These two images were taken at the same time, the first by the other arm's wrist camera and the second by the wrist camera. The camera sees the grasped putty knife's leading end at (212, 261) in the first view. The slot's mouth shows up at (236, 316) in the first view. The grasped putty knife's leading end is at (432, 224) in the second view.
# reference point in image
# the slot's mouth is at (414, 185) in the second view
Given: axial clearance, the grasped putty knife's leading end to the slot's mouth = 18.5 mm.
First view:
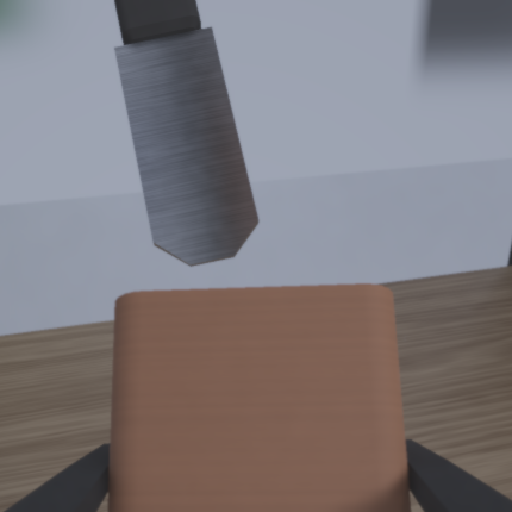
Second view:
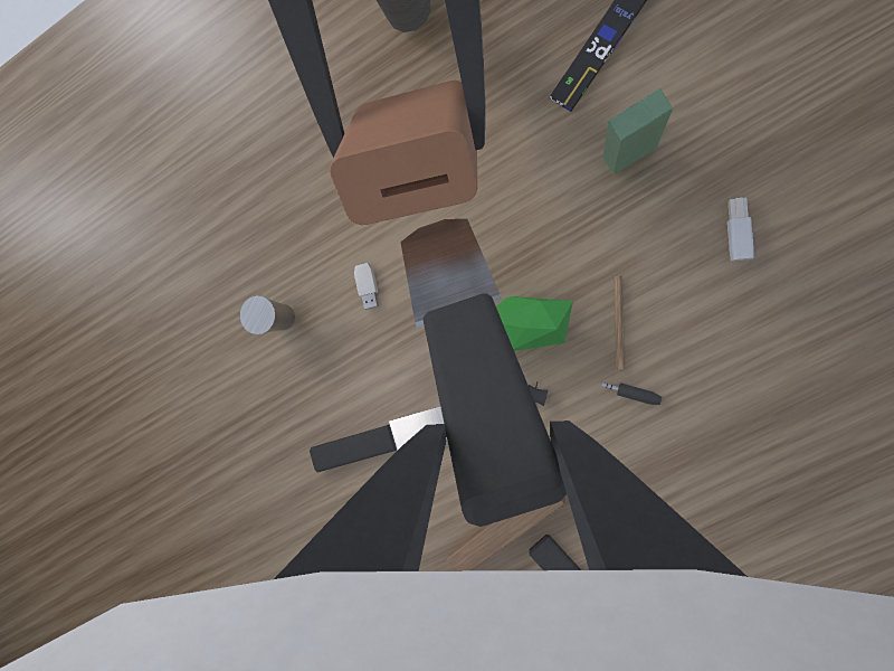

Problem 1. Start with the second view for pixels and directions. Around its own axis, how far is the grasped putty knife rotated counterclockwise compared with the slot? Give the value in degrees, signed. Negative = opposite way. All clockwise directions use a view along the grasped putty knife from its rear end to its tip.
1.8
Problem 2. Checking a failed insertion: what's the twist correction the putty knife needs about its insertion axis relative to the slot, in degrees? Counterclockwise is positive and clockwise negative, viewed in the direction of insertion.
-1.8°
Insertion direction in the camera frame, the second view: [0.04, -0.63, 0.78]
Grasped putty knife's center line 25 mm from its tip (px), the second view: (440, 251)
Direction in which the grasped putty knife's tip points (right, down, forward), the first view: [0.20, 0.95, -0.22]
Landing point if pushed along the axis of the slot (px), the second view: (434, 203)
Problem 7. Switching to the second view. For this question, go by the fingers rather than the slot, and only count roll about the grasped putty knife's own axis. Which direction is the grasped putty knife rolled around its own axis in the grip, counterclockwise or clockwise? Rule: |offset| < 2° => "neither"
Counterclockwise
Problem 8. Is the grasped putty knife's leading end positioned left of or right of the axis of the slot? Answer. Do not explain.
Right
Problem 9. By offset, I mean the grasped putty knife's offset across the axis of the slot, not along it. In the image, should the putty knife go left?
Yes
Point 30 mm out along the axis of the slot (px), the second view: (408, 220)
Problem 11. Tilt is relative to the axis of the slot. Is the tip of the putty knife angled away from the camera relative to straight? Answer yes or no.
yes
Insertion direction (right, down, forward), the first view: [0.00, 0.97, -0.25]
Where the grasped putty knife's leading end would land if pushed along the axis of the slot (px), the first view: (212, 330)
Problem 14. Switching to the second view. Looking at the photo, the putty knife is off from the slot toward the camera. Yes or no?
No
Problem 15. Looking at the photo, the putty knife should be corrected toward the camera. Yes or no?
Yes
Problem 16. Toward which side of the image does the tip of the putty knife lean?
Left
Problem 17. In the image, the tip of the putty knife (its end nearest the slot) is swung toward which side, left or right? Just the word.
left
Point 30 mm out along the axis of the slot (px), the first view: (234, 200)
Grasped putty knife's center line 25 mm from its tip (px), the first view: (193, 174)
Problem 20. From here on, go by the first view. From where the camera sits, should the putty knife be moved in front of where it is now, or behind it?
in front
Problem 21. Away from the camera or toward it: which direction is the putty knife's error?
Away from the camera.
